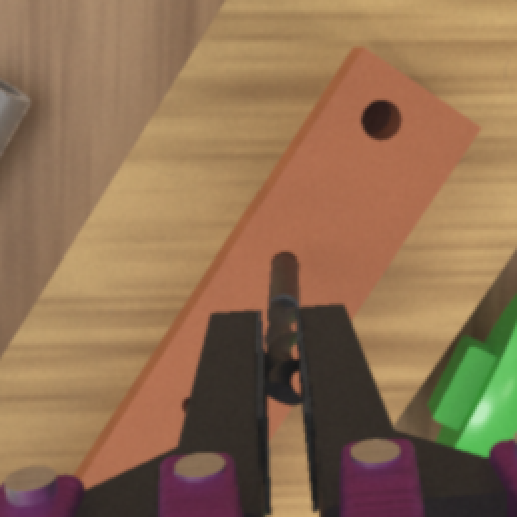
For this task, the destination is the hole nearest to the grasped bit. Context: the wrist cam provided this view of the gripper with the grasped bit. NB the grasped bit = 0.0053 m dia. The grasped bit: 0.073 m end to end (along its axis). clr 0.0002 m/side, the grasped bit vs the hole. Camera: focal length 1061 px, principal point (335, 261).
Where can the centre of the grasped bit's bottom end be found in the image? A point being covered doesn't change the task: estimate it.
(284, 267)
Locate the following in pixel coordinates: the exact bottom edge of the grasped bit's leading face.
(284, 278)
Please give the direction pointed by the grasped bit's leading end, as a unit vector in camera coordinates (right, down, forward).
[-0.04, -0.20, 0.98]
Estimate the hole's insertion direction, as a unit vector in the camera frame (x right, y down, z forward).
[-0.07, -0.20, 0.98]
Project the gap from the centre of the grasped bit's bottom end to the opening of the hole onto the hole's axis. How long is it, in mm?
Hard to tell when looking along the axis: about 4 to 26 mm. A side view would help.
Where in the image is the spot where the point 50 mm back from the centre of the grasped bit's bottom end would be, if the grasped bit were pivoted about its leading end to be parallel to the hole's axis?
(290, 340)
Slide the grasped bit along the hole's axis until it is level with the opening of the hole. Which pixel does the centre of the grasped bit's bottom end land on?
(283, 255)
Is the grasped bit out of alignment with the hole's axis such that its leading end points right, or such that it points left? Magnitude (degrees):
Right, 1.3°
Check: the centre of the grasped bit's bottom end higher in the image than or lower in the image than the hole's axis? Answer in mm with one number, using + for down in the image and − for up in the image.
-2
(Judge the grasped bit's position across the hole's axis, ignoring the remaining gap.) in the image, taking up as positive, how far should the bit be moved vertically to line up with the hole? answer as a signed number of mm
-2 mm
